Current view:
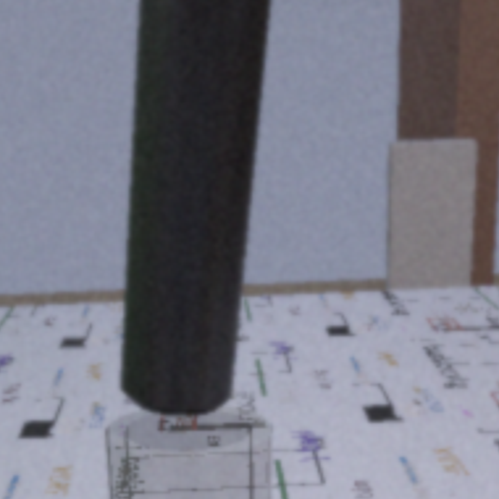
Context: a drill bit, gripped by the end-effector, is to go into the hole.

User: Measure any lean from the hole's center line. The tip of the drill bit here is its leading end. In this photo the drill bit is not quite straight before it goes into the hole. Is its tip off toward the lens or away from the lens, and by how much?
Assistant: Away from the lens, 3°

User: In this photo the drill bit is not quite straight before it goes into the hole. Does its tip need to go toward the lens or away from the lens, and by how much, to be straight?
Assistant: Toward the lens, 3°

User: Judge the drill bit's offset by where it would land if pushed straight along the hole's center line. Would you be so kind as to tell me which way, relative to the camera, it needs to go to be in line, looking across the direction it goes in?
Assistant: Away from the camera

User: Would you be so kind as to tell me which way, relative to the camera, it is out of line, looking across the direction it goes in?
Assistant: Toward the camera

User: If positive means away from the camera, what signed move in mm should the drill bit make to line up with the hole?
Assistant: +1.8 mm

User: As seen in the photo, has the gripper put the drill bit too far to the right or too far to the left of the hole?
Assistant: It has put it too far to the left.

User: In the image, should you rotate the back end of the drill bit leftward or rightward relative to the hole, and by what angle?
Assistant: Leftward, 6°

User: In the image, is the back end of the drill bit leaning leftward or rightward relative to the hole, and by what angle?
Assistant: Rightward, 6°
